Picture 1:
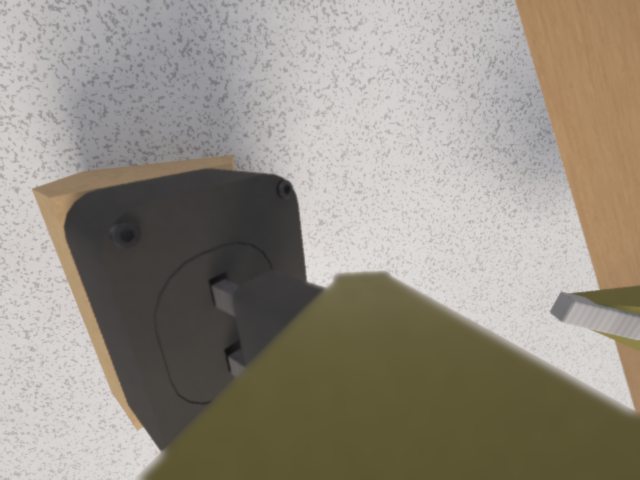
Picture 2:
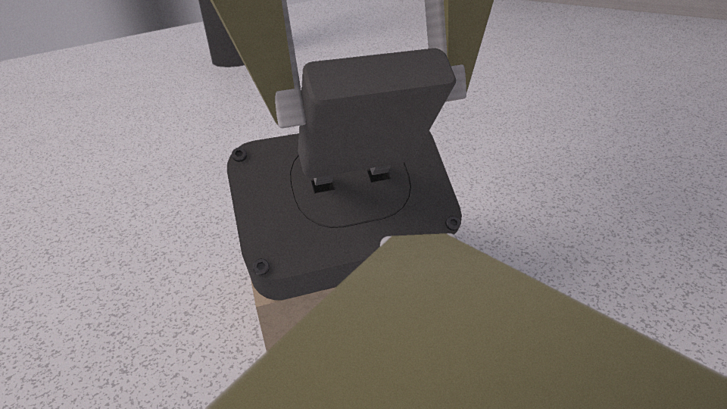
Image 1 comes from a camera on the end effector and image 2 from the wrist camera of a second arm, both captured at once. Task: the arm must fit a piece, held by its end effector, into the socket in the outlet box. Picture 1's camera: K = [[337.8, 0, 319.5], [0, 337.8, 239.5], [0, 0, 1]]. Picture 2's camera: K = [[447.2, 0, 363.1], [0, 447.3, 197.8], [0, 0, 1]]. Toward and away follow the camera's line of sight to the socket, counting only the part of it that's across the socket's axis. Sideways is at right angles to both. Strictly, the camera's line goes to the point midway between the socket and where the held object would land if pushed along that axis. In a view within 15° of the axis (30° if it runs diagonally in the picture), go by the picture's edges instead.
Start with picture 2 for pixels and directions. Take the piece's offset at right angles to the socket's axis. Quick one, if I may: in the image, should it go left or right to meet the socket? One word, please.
right
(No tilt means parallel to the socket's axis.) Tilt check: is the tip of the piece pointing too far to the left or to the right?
left
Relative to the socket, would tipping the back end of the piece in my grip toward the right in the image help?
No
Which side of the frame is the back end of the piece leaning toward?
Right
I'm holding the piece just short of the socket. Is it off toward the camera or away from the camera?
It's off away from the camera.
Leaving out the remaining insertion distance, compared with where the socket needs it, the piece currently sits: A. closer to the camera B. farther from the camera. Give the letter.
B
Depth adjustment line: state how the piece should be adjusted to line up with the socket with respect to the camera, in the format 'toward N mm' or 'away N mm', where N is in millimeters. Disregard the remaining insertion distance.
toward 1.0 mm
